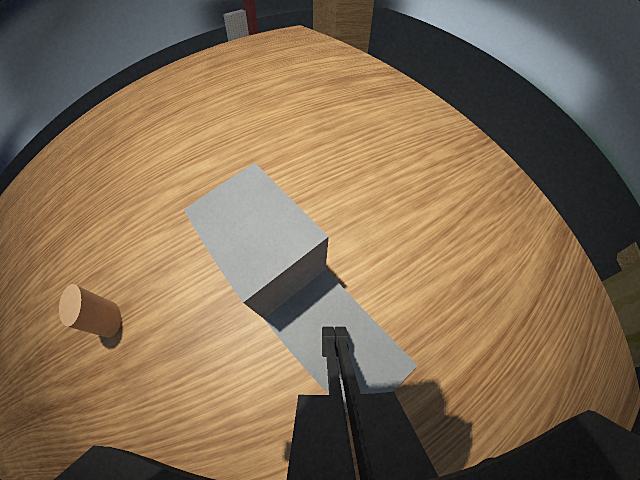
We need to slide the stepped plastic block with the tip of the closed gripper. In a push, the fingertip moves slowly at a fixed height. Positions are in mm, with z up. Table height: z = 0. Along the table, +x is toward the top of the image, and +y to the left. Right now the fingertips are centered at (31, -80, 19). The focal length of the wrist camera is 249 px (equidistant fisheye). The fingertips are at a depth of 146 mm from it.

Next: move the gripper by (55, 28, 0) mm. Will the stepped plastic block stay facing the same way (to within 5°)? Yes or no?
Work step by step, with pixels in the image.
The push goes from (333, 336) to (291, 255).
In the image, it goes mostly up.
The center of mass is at (276, 267). Projected to the push's height, it's at (277, 271).
The push's line passes right of the center of mass.
Pushing up, right of the center of mass, turns it counterclockwise.
Answer: No

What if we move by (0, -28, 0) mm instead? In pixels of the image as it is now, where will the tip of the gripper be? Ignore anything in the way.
(378, 334)

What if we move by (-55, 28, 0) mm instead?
(287, 420)

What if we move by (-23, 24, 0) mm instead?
(294, 372)

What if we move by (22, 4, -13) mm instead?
(327, 306)
